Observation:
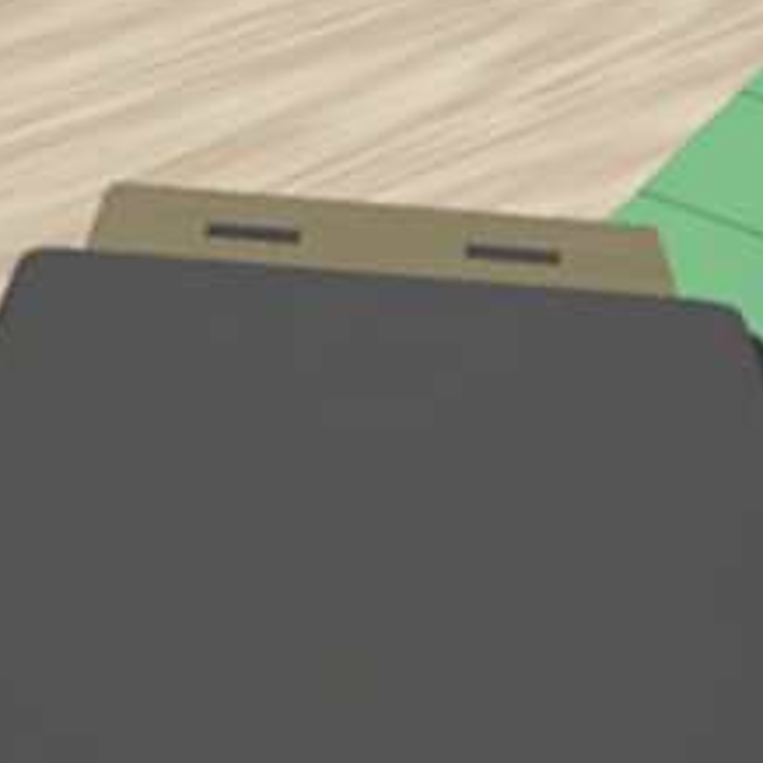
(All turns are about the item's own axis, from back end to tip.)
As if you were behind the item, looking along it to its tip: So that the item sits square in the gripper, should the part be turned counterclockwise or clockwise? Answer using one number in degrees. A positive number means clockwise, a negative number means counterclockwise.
-4.2
